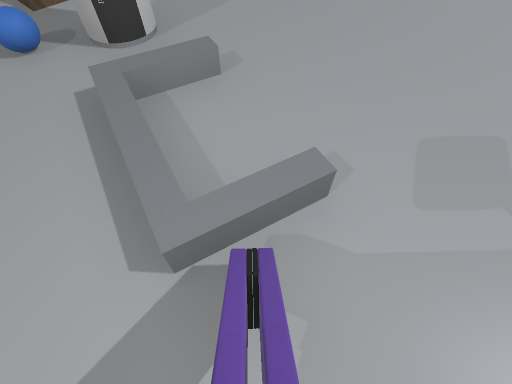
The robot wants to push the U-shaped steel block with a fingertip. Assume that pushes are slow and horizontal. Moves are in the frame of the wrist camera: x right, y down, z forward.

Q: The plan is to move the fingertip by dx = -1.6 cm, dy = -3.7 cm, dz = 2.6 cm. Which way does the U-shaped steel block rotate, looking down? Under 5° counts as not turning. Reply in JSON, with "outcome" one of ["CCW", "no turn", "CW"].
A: {"outcome": "no turn"}
